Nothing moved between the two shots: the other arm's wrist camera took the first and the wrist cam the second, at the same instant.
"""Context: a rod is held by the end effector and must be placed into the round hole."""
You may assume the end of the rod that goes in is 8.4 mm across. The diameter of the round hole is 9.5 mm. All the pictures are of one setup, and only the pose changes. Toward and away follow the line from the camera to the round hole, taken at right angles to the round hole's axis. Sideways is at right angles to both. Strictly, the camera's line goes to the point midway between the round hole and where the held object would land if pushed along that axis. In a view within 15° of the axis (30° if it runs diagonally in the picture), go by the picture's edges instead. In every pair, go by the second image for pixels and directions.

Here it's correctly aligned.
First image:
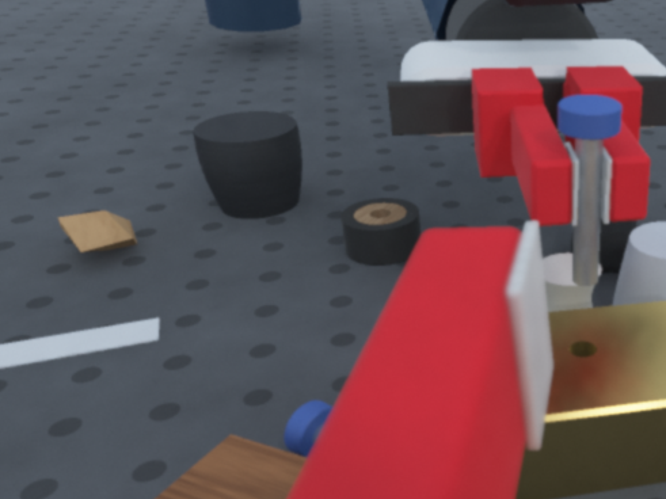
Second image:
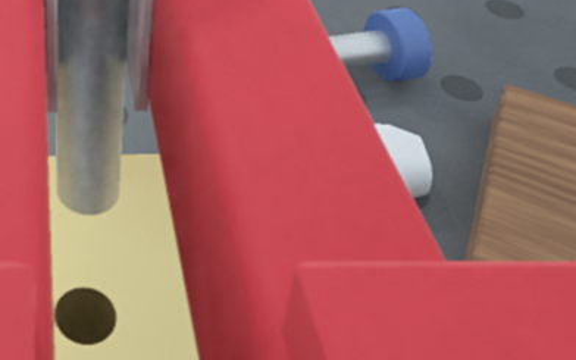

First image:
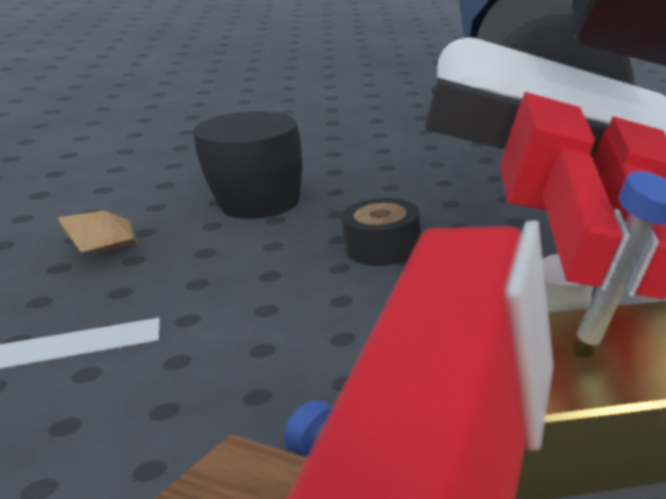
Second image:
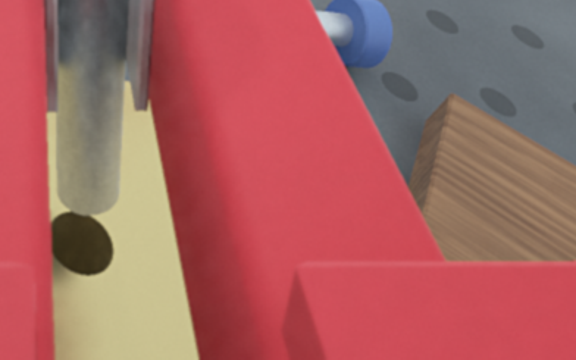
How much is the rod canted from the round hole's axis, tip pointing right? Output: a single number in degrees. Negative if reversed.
+18

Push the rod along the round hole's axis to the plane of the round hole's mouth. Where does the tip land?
(71, 219)

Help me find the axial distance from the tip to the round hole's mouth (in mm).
7.2 mm

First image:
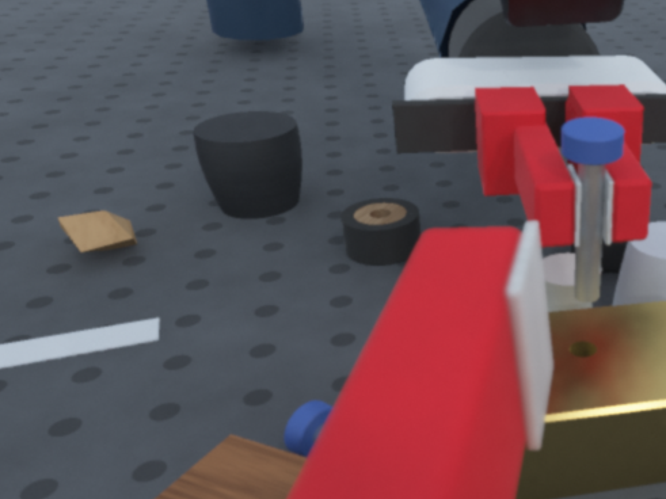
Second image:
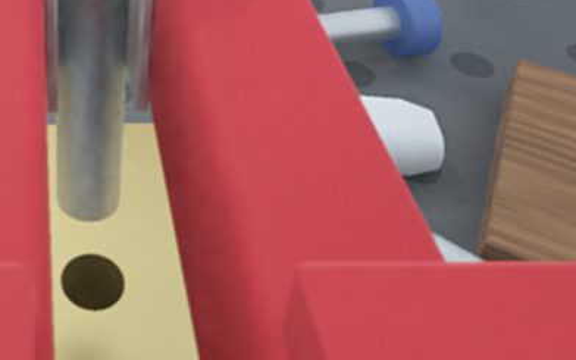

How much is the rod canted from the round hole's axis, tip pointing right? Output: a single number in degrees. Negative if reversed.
0

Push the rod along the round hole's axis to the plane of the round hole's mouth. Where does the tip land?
(86, 292)

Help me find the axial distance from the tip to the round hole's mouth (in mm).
20.2 mm

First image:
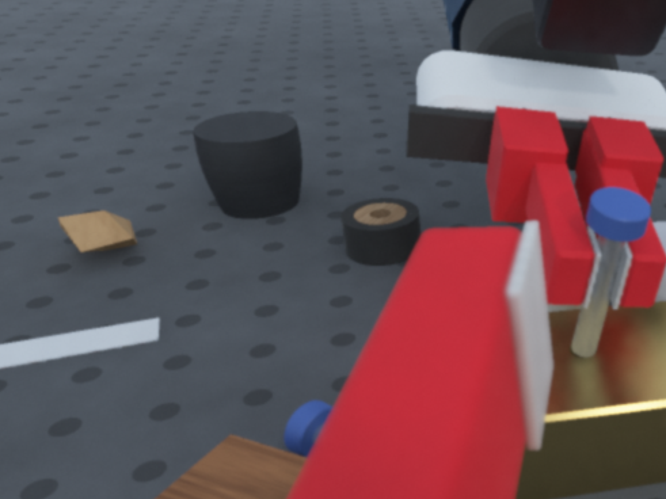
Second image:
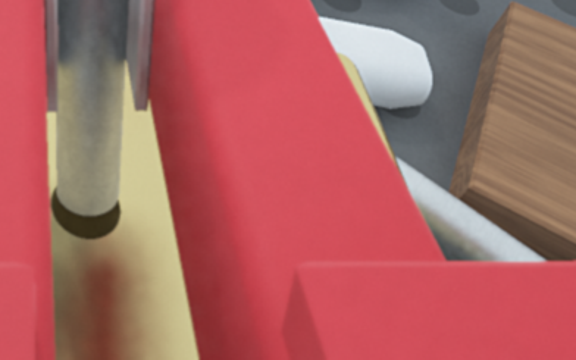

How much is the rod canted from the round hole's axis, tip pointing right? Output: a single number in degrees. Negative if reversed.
+10

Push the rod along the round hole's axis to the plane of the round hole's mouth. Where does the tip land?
(86, 195)

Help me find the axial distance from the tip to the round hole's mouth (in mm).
1.4 mm

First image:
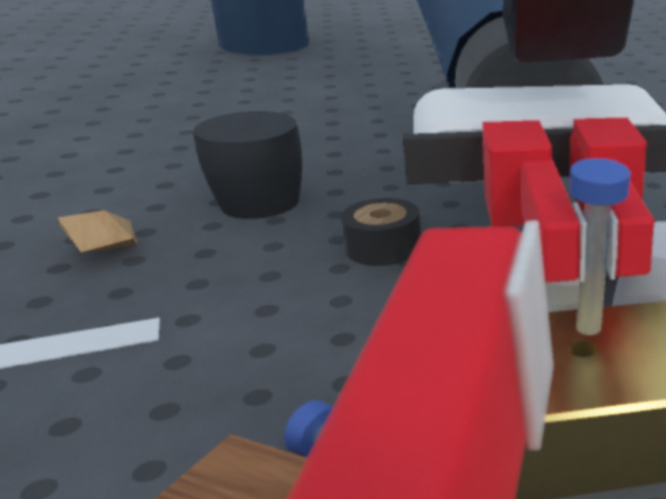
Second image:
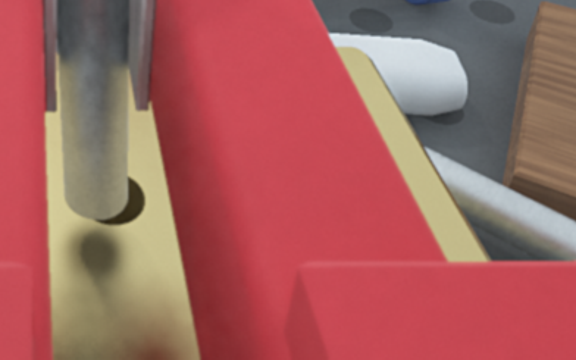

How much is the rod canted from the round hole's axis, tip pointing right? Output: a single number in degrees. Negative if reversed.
+2

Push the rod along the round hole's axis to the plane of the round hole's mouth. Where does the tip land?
(94, 222)

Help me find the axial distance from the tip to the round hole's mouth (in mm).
5.7 mm
